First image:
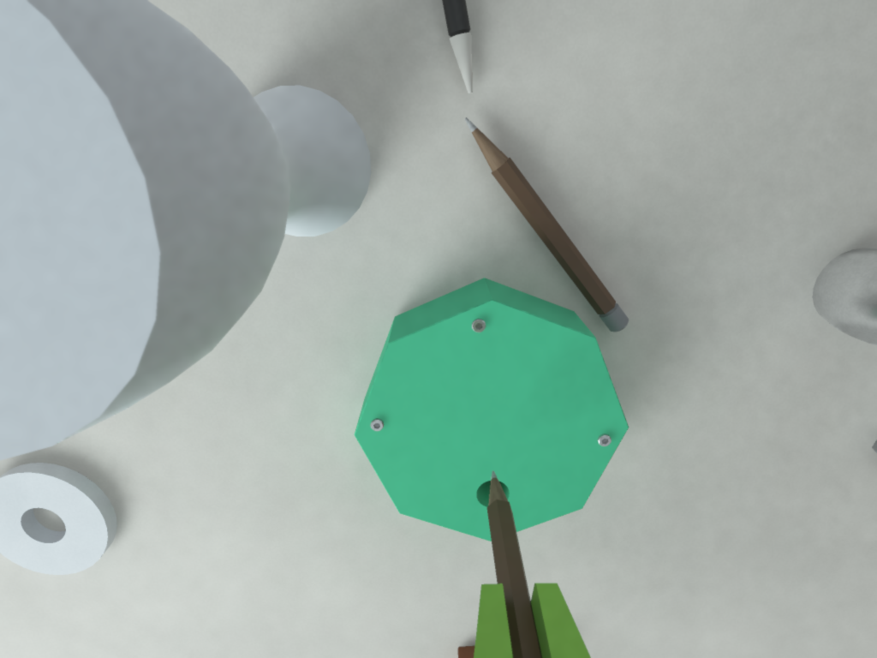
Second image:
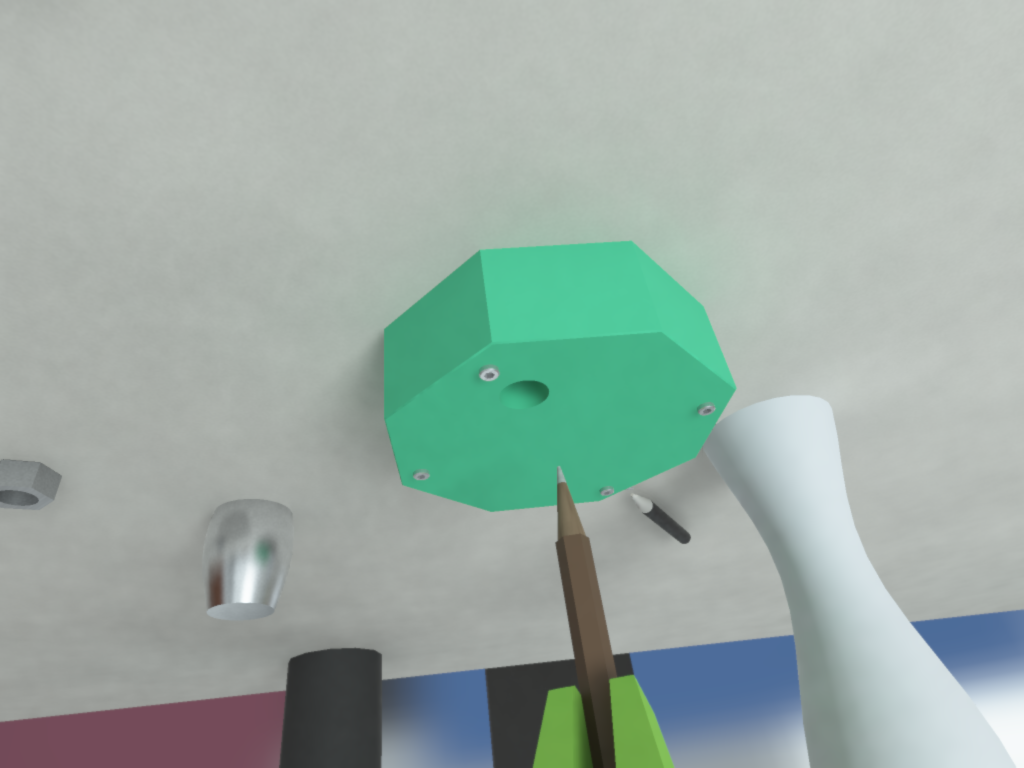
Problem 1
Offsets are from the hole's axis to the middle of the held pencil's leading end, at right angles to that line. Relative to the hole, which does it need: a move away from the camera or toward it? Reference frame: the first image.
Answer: away

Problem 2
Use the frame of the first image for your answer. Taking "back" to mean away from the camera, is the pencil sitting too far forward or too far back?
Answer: too far forward
